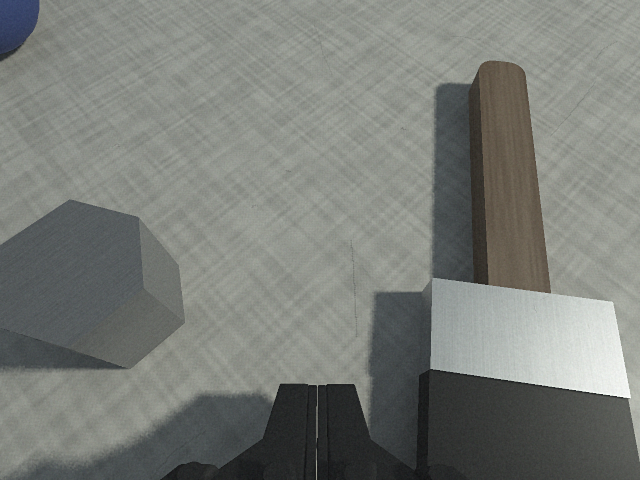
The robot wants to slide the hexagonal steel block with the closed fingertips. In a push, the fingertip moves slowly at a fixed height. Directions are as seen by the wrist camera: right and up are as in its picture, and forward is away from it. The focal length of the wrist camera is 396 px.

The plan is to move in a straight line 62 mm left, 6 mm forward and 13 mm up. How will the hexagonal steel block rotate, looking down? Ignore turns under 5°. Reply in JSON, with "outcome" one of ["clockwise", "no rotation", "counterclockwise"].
{"outcome": "clockwise"}
